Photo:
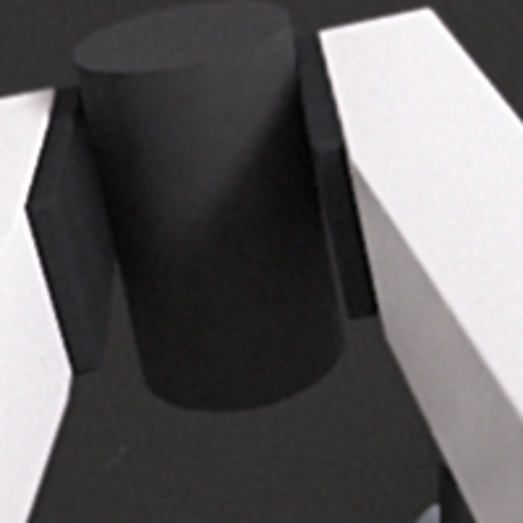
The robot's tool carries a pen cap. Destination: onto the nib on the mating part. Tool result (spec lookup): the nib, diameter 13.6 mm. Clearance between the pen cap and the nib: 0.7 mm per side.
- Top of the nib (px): x=460, y=452
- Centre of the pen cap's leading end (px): x=243, y=356
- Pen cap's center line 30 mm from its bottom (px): x=181, y=35
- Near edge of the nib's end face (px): x=465, y=467
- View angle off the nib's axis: 51°
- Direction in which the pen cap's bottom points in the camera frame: [0.18, 0.95, 0.25]
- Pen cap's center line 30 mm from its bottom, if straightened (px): x=165, y=47
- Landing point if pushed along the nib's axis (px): x=270, y=463

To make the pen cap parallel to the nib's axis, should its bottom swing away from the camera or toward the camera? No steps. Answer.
Away

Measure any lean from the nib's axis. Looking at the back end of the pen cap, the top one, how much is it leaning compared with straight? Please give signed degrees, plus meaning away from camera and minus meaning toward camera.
+5°

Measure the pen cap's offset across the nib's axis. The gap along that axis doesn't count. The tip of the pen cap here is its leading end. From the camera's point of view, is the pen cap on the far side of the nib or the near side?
The far side

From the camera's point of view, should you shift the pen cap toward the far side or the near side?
The near side
